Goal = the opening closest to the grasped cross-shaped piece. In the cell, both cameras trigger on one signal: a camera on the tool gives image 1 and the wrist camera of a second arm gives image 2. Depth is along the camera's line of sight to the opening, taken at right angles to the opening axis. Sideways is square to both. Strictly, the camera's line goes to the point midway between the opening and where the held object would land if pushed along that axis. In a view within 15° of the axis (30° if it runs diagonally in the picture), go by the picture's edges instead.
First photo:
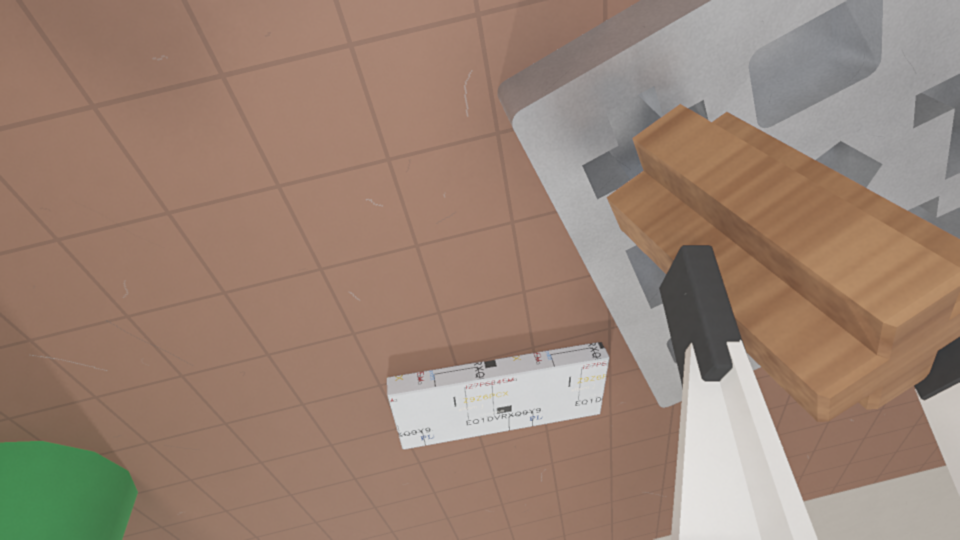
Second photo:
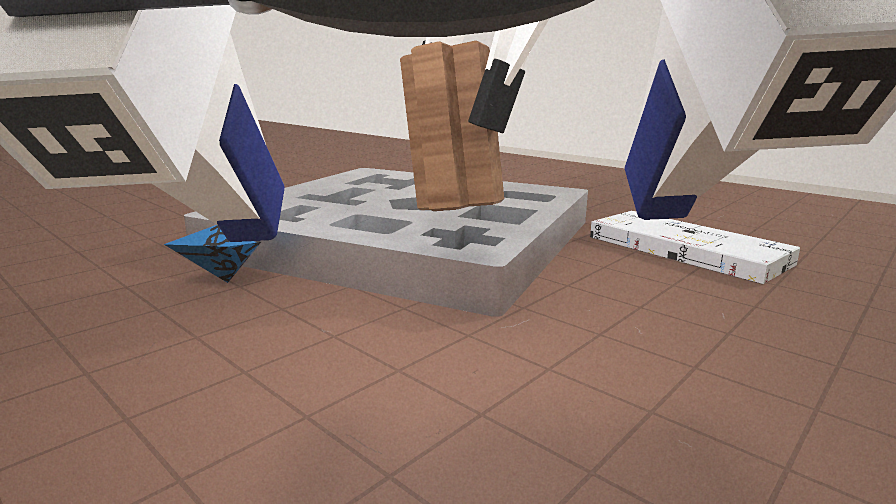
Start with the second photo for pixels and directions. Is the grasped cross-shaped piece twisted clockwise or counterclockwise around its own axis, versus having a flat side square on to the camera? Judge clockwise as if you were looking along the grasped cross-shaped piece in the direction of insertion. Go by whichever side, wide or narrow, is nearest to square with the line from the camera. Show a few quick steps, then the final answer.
Across its tip, its midline runs from (426, 209) to (497, 203)
Square to the camera, that would run from (423, 210) to (499, 202)
So it's rolled about 23° clockwise
Final answer: clockwise
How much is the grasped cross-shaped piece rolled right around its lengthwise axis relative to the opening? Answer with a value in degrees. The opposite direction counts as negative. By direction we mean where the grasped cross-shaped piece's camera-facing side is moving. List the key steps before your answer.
Across its tip, its midline runs from (426, 209) to (497, 203)
Matched to the opening, that would run from (427, 209) to (496, 203)
So it's rolled about 1° right
Final answer: 1
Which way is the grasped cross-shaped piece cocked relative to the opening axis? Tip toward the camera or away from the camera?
toward
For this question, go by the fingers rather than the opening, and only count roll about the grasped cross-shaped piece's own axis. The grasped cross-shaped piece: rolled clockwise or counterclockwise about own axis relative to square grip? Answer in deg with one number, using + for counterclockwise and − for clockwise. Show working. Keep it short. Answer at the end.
Across its tip, its midline runs from (426, 209) to (497, 203)
Square in the fingers, that would run from (438, 206) to (485, 205)
So it's rolled about 29° counterclockwise
Final answer: 29
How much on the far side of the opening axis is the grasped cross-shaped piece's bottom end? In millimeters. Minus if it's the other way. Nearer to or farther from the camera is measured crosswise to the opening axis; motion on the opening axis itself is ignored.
-2.2
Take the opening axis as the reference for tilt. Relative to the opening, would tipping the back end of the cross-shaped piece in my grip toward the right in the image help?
Yes
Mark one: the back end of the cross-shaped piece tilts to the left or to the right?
left
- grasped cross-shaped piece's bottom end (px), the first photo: (668, 170)
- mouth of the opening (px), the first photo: (647, 152)
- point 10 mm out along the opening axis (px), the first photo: (662, 169)
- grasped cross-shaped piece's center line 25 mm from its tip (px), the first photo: (737, 222)
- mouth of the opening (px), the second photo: (462, 236)
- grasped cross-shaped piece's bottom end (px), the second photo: (461, 206)
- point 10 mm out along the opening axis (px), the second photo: (463, 215)
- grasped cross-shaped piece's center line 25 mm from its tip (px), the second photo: (454, 148)
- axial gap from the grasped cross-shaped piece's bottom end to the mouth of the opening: 14.5 mm
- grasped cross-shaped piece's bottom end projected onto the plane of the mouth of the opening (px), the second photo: (460, 238)
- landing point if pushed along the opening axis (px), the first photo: (645, 145)
